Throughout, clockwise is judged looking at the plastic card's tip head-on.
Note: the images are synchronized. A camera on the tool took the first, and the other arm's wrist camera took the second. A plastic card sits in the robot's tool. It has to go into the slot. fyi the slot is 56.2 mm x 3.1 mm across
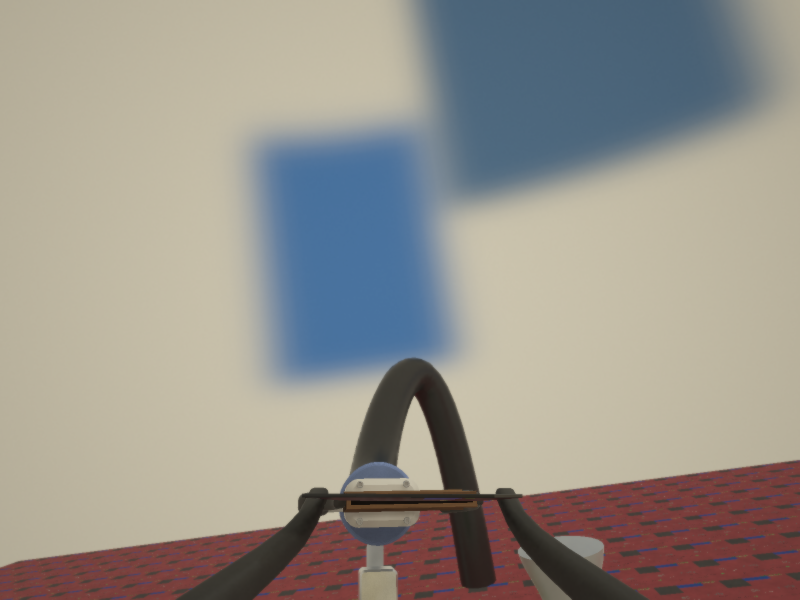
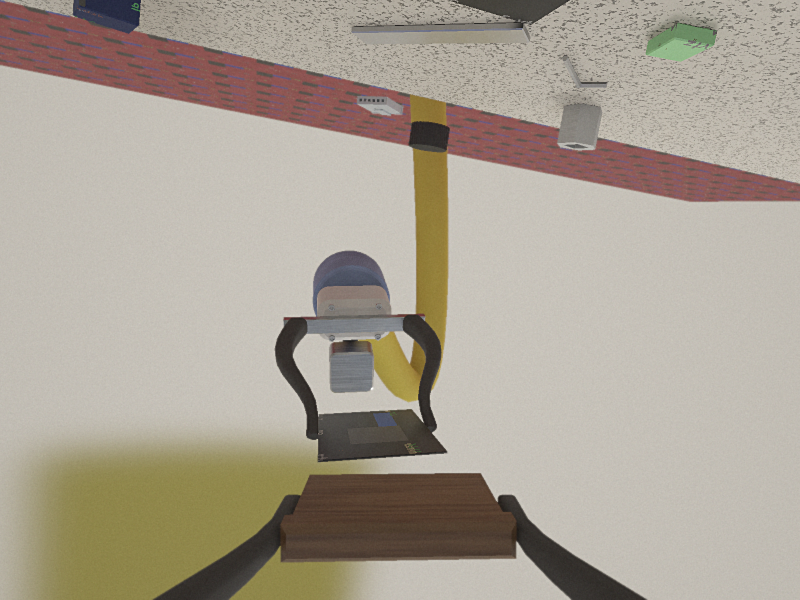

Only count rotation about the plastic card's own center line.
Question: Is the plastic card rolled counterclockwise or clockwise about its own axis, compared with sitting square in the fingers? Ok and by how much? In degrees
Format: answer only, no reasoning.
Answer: 0.0°
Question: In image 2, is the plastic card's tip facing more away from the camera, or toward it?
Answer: toward
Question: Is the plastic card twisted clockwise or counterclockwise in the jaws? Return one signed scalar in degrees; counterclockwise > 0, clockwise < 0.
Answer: 0.0
